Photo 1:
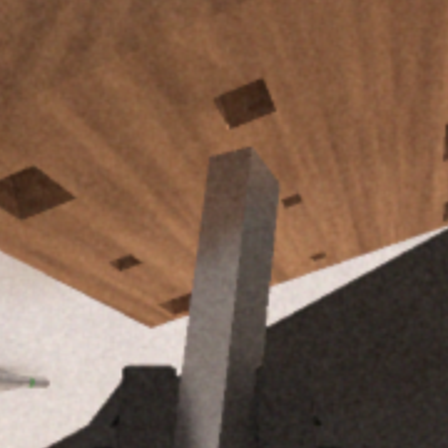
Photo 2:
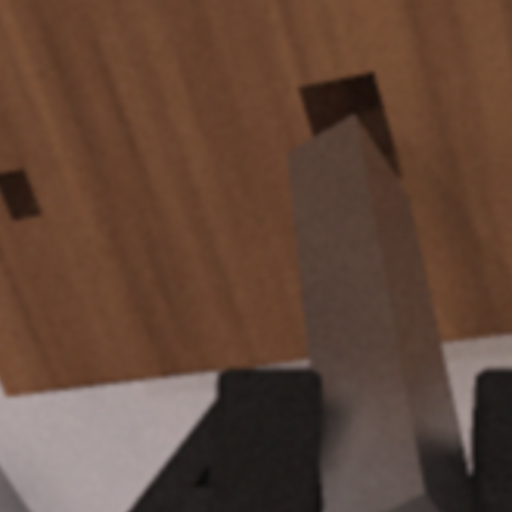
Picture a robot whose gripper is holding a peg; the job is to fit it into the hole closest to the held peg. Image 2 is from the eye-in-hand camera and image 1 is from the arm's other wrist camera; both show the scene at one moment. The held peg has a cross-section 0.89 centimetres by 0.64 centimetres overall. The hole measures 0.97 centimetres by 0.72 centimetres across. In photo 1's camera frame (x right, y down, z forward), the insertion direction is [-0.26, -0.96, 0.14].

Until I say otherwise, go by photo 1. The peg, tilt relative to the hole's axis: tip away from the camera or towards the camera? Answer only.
away
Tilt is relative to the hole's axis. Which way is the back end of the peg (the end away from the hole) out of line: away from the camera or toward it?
Toward it
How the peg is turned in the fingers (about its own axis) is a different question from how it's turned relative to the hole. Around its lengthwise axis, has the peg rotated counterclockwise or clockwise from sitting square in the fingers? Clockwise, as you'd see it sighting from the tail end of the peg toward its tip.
counterclockwise
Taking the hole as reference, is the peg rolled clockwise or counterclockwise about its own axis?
counterclockwise
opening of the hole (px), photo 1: (245, 105)
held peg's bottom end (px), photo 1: (245, 170)
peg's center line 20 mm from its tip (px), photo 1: (230, 304)
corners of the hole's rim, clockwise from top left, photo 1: (212, 98), (263, 77), (276, 111), (229, 129)
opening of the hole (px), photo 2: (351, 132)
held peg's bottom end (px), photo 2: (348, 174)
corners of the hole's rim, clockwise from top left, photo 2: (297, 86), (374, 71), (404, 178), (329, 191)
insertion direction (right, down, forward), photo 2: [0.27, -0.53, 0.80]
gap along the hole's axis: 9.2 mm
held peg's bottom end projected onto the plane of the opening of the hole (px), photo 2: (378, 134)
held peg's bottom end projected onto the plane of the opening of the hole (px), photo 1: (227, 109)
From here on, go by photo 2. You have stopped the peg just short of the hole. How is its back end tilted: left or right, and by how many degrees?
Right, 21°
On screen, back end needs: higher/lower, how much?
Higher, 8°
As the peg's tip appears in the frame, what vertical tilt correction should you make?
Tip tilted down
